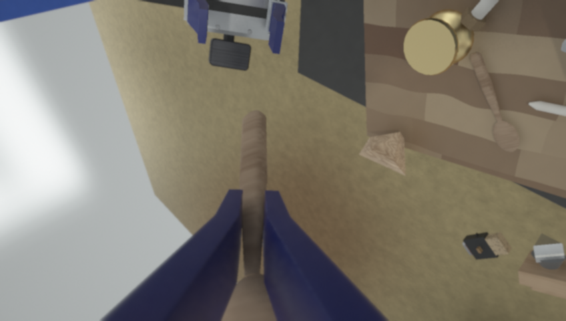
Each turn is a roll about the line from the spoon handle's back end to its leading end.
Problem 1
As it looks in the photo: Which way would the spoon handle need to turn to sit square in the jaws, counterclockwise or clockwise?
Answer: clockwise
